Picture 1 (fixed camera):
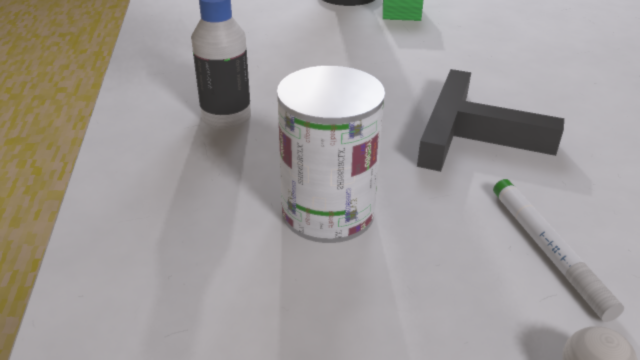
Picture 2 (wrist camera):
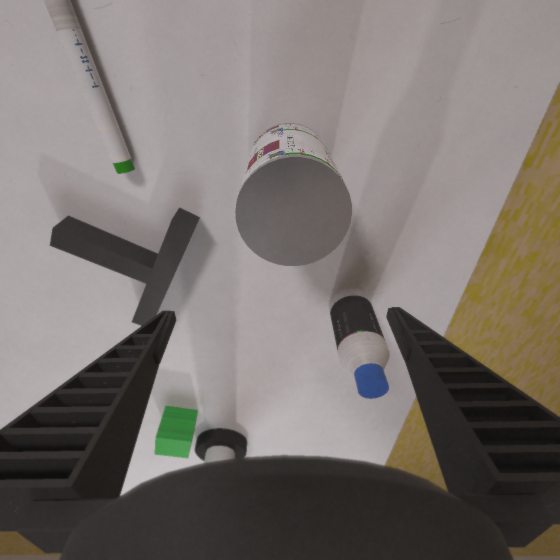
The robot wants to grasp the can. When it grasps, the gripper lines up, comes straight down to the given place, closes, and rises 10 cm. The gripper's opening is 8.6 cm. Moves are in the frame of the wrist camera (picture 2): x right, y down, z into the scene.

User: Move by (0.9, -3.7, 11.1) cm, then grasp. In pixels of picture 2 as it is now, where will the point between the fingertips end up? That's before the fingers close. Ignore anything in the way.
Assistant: (292, 248)

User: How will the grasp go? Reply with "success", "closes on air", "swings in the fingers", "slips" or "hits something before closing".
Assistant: slips

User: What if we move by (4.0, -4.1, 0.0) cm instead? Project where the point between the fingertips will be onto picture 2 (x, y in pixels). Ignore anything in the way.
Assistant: (379, 212)

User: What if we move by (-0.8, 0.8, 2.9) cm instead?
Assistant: (264, 323)
